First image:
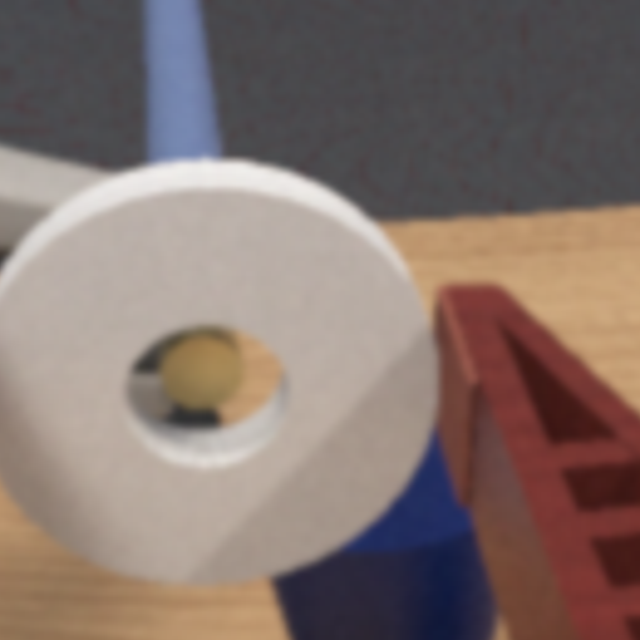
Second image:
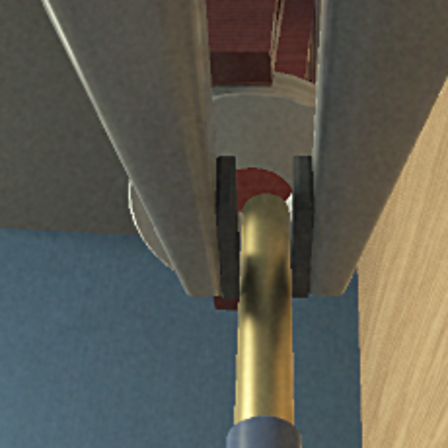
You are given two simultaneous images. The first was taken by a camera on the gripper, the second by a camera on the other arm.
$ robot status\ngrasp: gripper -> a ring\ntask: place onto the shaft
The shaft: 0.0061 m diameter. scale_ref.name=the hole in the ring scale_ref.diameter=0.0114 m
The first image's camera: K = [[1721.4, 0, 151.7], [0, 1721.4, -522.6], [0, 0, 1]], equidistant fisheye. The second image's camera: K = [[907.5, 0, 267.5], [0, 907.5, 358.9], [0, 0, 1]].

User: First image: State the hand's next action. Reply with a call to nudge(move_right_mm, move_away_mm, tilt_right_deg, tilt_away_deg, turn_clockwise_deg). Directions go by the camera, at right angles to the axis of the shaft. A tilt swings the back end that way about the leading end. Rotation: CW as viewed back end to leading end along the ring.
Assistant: nudge(-0.2, 1.8, 0, 0, 0)
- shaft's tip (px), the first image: (202, 374)
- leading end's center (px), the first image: (203, 364)
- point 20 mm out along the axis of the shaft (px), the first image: (213, 506)
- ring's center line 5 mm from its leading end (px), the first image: (206, 394)
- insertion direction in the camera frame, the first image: [-0.01, 0.07, 1.00]
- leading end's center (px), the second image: (252, 204)
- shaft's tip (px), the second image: (266, 213)
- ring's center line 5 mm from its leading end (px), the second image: (253, 181)
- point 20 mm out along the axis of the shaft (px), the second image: (266, 128)
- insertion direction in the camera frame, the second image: [0.00, 0.73, -0.69]
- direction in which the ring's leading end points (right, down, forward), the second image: [-0.01, 0.73, -0.69]
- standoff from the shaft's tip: 2.0 mm
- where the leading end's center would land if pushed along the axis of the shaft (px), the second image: (252, 213)
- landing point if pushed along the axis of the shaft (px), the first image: (202, 352)
